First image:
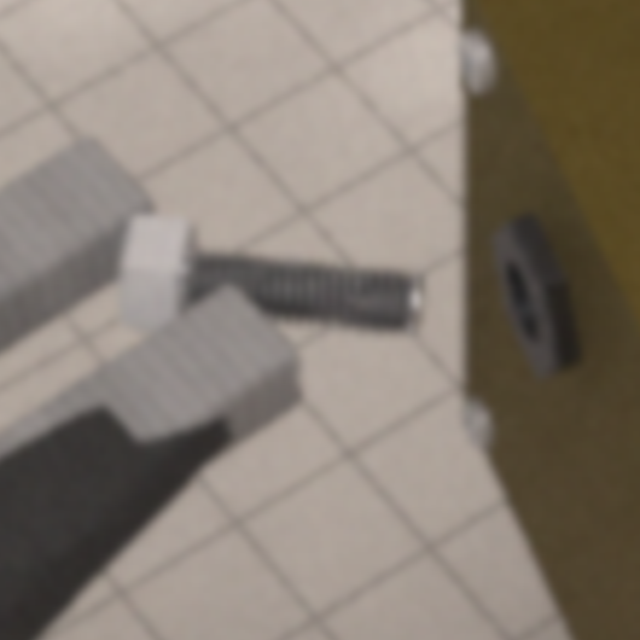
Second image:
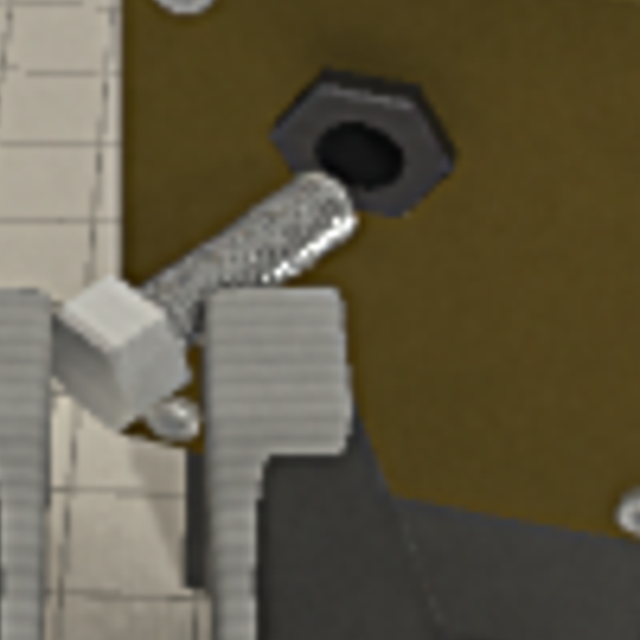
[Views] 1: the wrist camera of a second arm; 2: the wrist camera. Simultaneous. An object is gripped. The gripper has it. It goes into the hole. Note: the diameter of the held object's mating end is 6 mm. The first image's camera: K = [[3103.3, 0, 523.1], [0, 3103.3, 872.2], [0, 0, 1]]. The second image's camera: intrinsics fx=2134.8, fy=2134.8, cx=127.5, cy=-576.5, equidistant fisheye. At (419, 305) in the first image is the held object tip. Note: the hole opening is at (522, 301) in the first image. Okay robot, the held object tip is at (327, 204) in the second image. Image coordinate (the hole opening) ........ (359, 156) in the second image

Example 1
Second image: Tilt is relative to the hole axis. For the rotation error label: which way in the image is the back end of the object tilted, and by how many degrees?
Left, 28°
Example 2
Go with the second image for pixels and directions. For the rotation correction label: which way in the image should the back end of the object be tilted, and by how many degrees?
Right, 28°
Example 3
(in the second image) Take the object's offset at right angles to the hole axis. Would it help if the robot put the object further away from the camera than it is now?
Yes
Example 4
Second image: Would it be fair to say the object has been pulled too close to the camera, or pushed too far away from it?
pulled
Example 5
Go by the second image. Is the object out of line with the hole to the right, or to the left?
left
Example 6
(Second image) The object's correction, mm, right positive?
1 mm
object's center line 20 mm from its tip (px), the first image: (186, 279)
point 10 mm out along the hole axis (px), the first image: (413, 336)
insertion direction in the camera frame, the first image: [0.93, -0.33, 0.17]
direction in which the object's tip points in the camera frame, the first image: [0.99, 0.12, -0.04]
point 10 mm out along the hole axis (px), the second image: (330, 241)
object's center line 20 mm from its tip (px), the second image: (135, 339)
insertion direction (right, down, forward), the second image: [0.31, -0.39, 0.87]
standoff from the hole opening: 0.009 m
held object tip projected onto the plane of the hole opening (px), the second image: (354, 127)
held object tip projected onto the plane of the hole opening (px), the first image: (519, 273)
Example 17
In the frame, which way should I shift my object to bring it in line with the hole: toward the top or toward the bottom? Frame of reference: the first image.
bottom
